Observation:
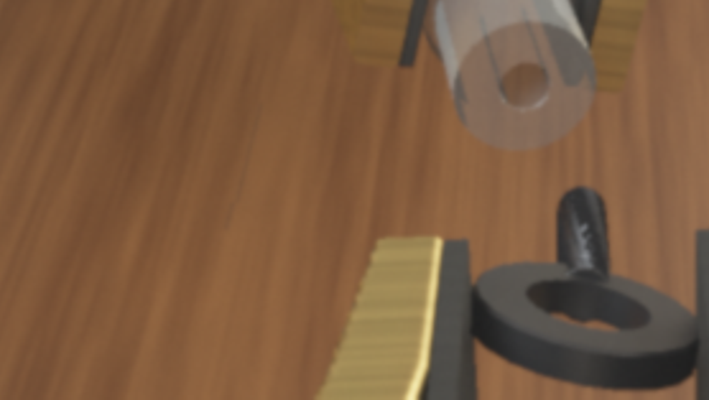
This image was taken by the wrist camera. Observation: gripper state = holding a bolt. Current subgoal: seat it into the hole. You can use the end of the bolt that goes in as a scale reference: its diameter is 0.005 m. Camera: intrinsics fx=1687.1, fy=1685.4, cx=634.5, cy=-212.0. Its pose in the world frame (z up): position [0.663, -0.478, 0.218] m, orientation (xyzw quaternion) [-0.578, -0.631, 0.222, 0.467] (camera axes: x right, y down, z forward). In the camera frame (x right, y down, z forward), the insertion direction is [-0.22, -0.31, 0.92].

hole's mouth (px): (525, 86)
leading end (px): (581, 209)
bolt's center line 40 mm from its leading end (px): (586, 362)
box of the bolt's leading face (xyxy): [557, 185, 605, 233]
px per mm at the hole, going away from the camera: 7.6
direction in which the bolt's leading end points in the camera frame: [-0.04, -0.04, 1.00]
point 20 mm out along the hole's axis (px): (555, 178)
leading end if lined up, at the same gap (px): (570, 223)
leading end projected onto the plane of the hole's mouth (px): (534, 74)
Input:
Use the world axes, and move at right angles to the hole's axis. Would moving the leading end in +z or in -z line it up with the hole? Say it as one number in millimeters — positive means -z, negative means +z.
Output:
2
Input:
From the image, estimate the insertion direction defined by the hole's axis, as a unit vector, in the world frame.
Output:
[-0.97, -0.04, -0.24]
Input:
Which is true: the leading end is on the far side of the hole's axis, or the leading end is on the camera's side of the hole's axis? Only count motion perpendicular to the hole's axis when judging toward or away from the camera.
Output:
camera's side
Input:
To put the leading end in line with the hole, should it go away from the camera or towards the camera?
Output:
away
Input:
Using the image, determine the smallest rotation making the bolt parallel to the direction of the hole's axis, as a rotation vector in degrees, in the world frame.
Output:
[-4, 13, 14]
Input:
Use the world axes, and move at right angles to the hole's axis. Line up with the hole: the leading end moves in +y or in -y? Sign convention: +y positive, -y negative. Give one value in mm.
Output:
-1
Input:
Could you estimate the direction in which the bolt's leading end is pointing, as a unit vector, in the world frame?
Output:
[-0.87, 0.21, -0.44]
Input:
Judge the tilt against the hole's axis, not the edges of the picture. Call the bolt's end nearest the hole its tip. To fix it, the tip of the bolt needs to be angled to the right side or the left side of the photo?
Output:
It needs to be angled to the left side.
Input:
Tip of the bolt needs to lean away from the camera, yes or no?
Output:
No
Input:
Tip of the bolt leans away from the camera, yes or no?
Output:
Yes
